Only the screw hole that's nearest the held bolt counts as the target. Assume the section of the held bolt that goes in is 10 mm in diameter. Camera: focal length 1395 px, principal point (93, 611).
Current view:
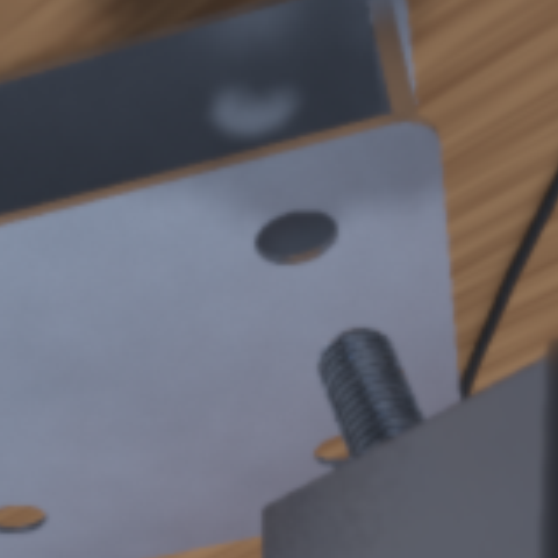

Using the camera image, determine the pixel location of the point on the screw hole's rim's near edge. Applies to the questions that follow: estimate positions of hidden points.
(291, 212)
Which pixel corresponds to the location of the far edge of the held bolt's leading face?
(359, 382)
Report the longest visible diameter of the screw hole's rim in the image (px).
85 px
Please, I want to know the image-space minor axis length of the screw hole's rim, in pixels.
52 px
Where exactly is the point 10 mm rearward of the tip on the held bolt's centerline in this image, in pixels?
(374, 408)
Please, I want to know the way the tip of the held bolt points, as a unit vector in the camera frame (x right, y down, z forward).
[-0.14, -0.76, 0.64]
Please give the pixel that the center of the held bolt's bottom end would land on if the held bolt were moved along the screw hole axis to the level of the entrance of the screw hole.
(326, 214)
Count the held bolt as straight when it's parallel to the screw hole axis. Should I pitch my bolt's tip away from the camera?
No.
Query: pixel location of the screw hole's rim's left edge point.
(255, 248)
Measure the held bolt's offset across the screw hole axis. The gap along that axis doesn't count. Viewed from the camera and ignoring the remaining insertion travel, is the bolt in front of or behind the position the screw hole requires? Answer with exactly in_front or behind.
in_front
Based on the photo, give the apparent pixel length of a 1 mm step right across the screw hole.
7.5
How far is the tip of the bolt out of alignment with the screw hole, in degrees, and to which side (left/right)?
7.2 degrees, left
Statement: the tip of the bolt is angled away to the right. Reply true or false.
false
